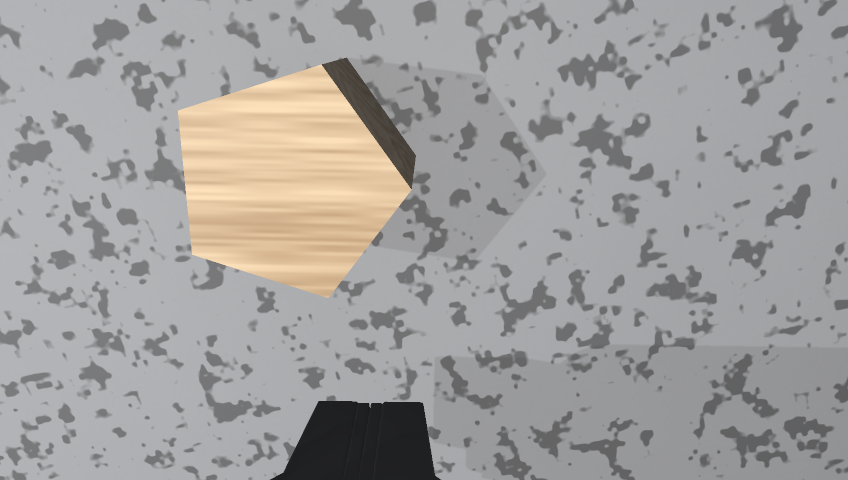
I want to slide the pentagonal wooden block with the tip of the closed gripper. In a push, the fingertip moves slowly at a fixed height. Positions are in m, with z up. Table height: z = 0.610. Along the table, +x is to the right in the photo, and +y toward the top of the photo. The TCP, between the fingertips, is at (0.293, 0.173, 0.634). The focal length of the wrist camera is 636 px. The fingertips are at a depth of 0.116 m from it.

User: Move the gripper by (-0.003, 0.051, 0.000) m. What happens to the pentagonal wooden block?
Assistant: It slides, and turns counterclockwise by about 30° (seen from above).
